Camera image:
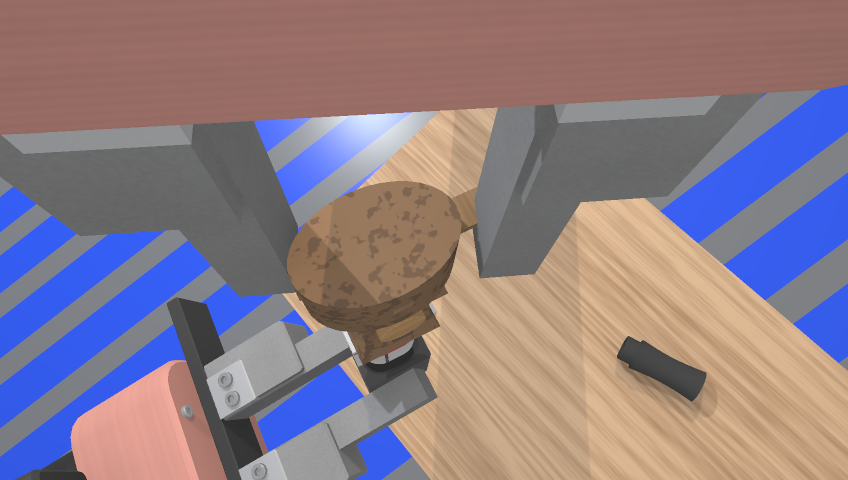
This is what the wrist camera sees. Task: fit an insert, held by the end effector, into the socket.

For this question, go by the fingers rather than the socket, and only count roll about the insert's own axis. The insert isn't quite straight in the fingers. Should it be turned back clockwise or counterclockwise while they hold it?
It should be turned back clockwise, 22 degrees.

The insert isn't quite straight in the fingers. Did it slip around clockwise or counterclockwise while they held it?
It slipped around counterclockwise, 22 degrees.

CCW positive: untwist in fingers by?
-22°
